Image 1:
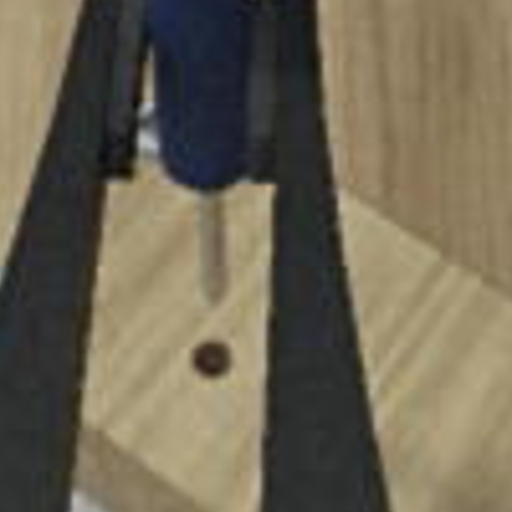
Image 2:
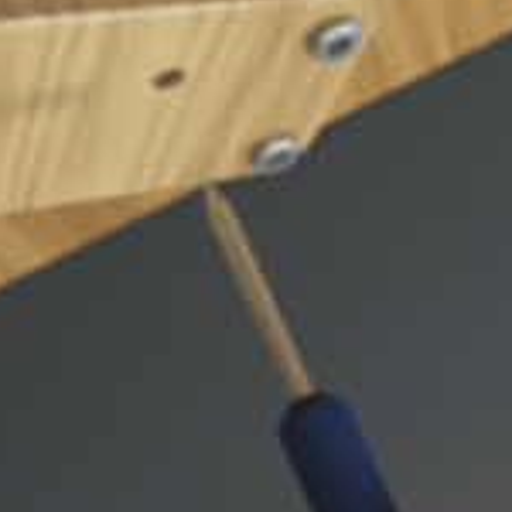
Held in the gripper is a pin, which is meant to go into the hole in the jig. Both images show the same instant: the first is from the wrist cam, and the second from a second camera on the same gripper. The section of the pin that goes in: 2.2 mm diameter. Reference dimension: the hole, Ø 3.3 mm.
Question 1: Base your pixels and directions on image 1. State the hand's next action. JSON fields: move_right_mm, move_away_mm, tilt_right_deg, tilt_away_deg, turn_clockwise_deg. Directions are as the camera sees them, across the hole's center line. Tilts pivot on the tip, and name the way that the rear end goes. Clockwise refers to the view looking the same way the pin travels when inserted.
{"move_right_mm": -0.5, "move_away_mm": 0.2, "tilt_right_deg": 0, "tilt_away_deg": -3, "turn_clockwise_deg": 0}
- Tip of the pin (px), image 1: [215, 306]
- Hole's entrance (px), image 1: [213, 358]
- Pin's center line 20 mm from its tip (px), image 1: [209, 184]
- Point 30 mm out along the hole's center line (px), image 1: [201, 201]
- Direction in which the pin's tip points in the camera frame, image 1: [-0.02, 0.64, 0.77]
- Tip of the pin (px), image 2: [206, 181]
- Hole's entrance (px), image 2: [168, 82]
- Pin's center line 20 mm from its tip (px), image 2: [289, 367]
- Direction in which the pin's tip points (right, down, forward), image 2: [-0.41, -0.90, 0.14]
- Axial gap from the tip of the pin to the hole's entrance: 11.2 mm
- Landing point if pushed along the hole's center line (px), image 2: [162, 84]
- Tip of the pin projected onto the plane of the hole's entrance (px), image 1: [219, 360]
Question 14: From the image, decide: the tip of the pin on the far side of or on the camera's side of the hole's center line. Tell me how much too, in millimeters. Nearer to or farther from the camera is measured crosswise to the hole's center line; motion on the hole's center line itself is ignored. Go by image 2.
0.1 mm to the camera's side
